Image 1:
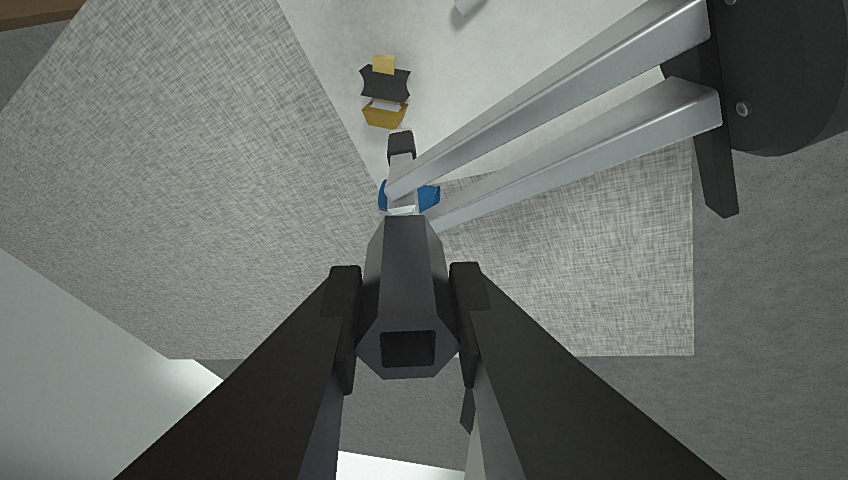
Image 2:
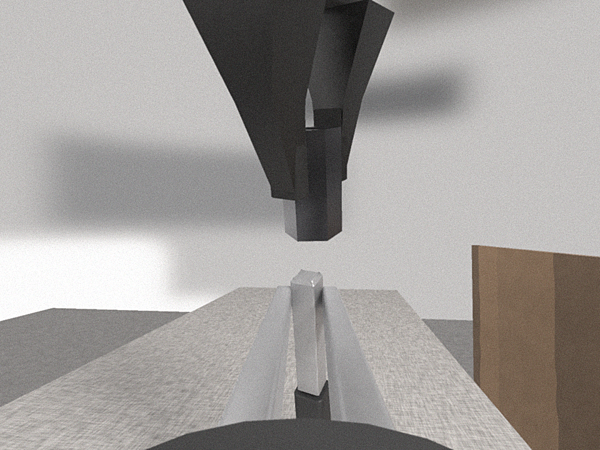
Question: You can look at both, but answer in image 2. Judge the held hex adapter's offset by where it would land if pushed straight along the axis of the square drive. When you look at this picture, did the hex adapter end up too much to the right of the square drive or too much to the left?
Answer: right
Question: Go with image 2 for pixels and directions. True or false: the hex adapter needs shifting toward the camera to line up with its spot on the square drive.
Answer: False
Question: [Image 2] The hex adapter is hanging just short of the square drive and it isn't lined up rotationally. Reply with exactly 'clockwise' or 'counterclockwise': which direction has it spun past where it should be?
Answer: clockwise
